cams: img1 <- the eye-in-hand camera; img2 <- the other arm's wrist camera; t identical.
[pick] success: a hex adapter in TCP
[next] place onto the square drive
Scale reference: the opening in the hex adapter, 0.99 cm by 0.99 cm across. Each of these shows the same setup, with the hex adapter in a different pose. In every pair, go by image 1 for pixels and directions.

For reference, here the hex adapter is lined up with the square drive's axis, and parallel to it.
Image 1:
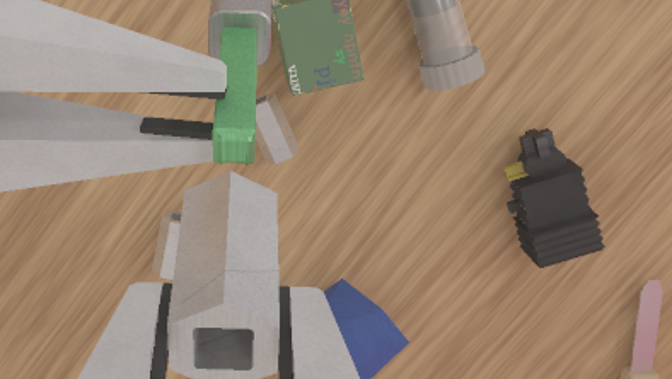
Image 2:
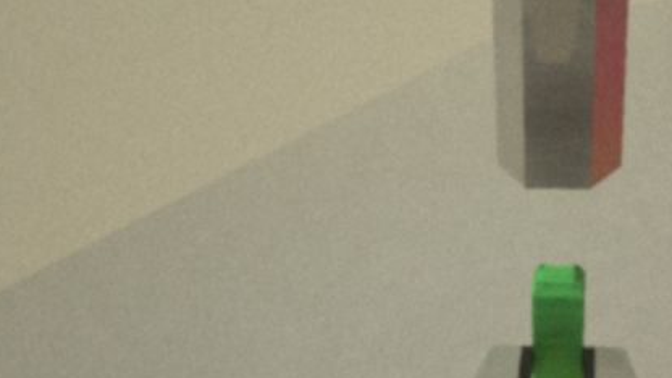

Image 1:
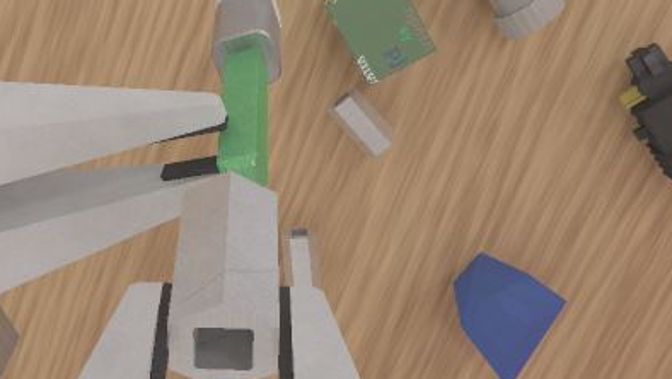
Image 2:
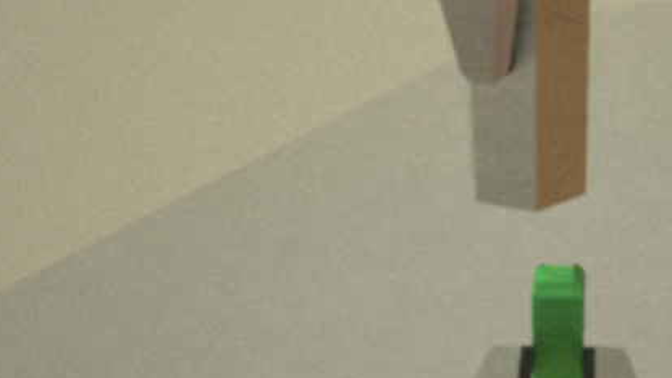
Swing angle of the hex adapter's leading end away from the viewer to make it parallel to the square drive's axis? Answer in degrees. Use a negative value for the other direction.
0
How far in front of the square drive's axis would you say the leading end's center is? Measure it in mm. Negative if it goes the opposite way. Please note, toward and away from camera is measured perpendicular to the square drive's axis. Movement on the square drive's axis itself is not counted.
+5.0
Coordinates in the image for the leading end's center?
(230, 212)
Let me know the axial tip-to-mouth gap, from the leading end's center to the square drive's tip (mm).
17.7 mm

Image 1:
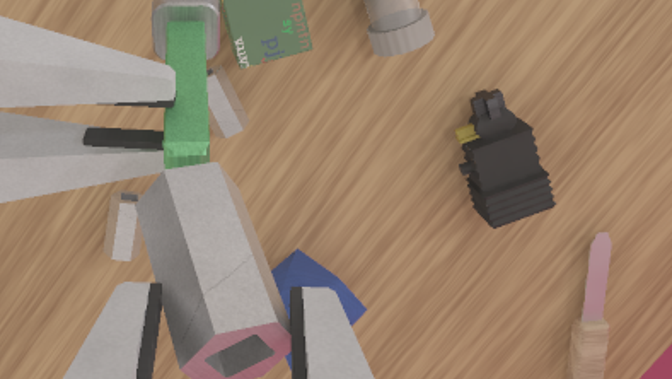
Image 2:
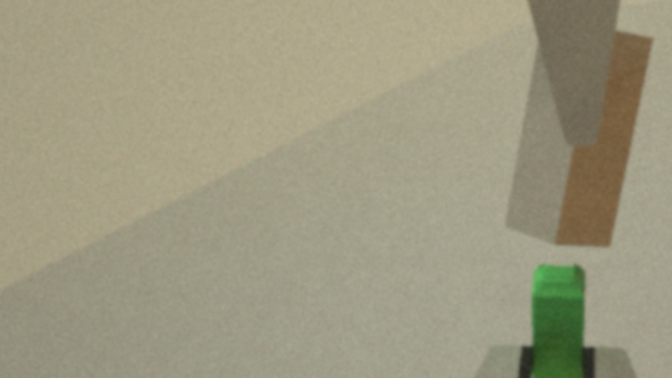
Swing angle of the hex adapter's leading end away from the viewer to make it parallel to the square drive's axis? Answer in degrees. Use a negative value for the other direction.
+10
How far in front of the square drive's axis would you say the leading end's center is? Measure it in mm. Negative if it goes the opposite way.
-0.1
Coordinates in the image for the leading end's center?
(187, 195)
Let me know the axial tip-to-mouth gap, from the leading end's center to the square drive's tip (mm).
9.0 mm

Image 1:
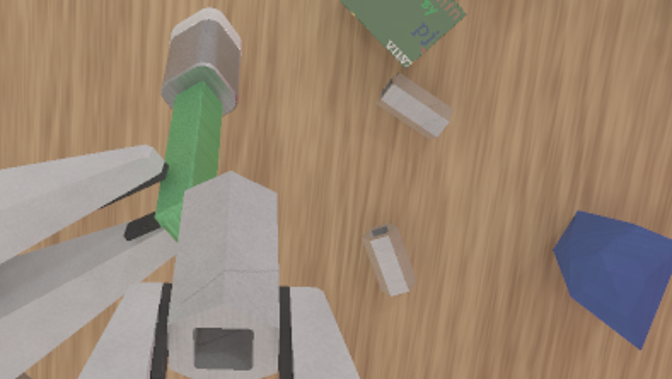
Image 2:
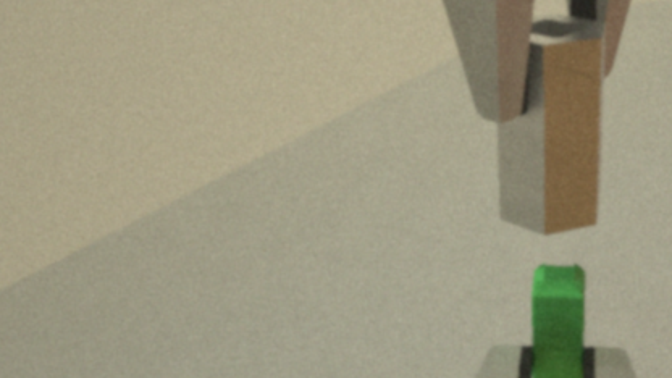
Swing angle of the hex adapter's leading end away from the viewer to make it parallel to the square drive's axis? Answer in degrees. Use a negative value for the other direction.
0
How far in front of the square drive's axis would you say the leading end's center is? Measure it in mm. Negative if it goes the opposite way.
+10.1
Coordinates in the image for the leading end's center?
(230, 211)
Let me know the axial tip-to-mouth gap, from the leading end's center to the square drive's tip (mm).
5.7 mm
